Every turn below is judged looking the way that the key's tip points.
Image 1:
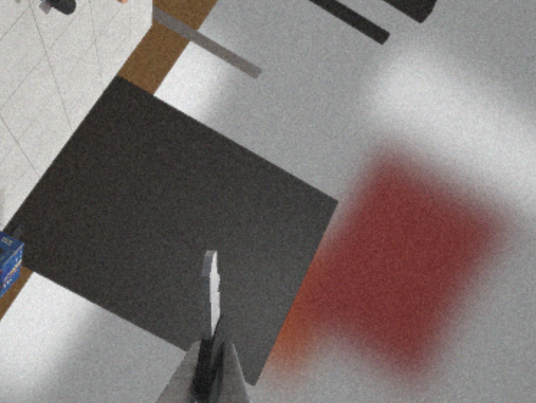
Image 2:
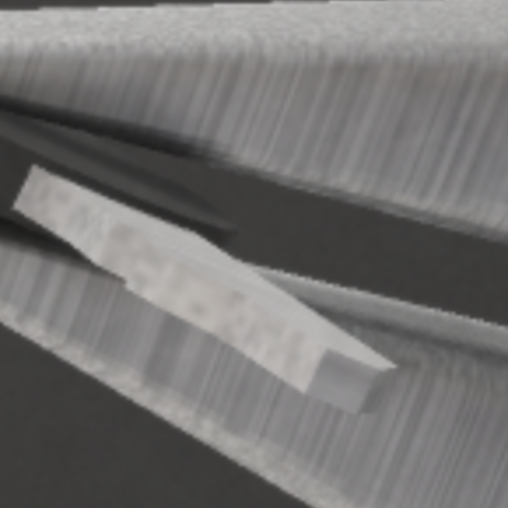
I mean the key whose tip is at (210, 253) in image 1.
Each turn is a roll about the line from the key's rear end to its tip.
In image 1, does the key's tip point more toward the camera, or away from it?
Toward
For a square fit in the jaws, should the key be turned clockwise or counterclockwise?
Clockwise
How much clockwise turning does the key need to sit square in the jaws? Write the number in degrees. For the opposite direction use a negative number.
+7
